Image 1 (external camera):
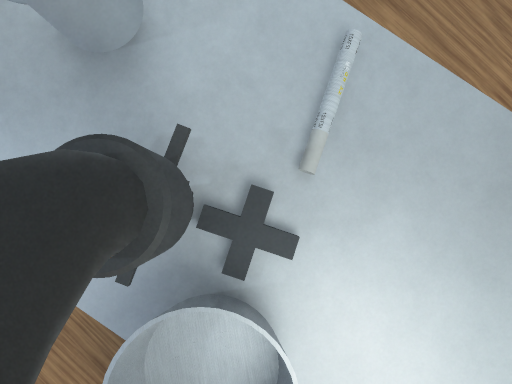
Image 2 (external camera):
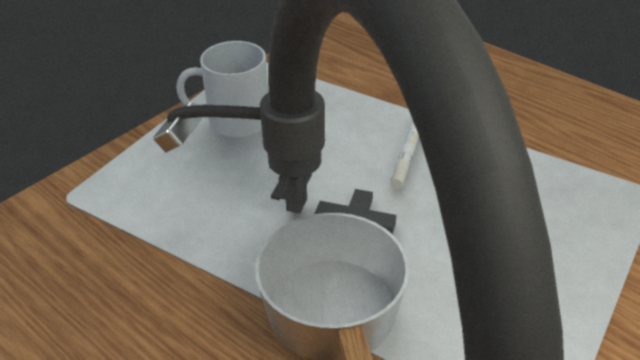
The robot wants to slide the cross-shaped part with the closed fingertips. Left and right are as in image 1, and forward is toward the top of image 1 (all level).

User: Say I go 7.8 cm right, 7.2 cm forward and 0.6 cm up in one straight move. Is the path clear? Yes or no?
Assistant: Yes
